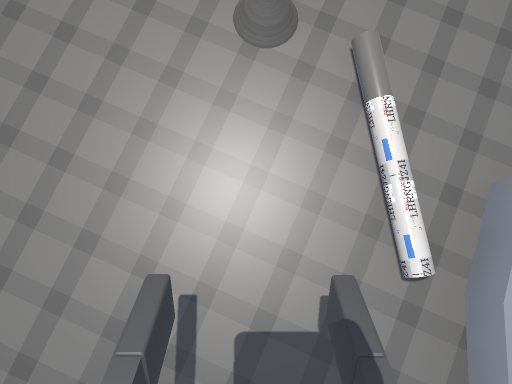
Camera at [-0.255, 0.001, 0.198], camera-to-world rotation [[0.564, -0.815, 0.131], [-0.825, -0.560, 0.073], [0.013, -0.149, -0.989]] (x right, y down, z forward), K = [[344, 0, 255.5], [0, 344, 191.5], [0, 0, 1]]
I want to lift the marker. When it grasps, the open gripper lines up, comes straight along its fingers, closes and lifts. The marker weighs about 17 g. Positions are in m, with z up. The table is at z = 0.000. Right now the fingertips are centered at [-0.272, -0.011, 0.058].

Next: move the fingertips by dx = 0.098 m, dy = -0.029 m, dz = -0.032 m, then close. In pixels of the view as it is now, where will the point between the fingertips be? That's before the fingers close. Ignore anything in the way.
[404, 157]

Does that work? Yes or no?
No

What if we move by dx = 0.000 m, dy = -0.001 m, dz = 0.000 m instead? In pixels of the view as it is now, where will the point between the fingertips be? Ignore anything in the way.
[253, 298]

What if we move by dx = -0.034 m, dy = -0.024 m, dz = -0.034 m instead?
[252, 376]

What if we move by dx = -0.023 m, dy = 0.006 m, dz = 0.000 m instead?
[204, 338]

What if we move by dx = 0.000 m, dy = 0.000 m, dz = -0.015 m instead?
[250, 291]
